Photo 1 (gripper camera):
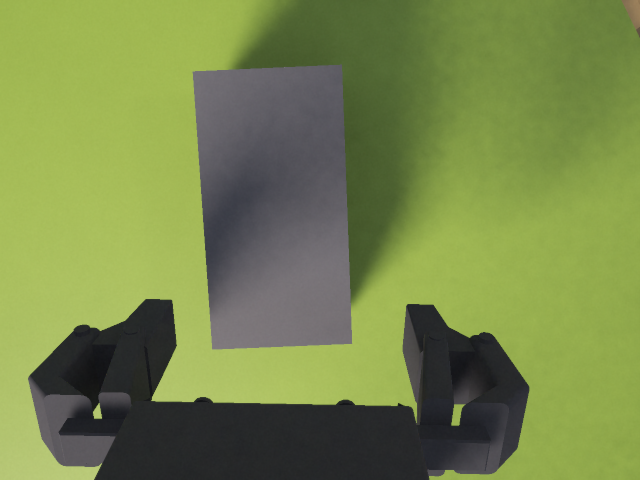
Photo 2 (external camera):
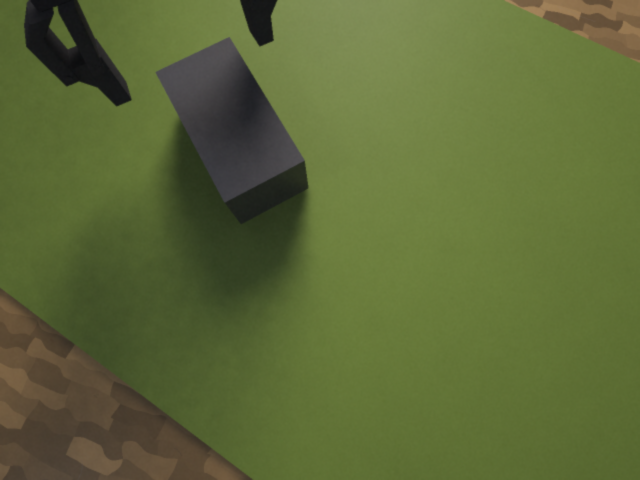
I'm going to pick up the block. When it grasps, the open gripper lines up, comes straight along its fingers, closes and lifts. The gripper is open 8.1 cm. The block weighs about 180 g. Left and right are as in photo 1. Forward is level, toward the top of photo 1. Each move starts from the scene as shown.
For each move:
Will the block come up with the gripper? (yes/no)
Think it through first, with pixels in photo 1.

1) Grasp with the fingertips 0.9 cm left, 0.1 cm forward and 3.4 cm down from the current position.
Open fingertips: (174, 300) and (369, 303)
Their height above the table: 0.9 cm
Way in: clear.
The fingers overlap it by 3.4 cm from their tips.
Width at the pads: 4.9 cm
Once gripped, the pads press on it head-on.
Weight: about 180 g
Center of mass: (279, 208)
The pads can hold that.
Answer: yes

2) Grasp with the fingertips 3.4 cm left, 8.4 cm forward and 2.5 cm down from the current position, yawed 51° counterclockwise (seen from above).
Open fingertips: (136, 174) and (270, 8)
Their height above the table: 1.7 cm
Way in: clear.
The fingers overlap it by 2.7 cm from their tips.
They meet a corner or a slope.
That's too steep for friction to hold.
Answer: no

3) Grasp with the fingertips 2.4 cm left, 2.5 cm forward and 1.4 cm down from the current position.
Open fingertips: (118, 249) and (334, 252)
Their height above the table: 2.8 cm
Way in: a finger hits the block at (350, 294).
Answer: no
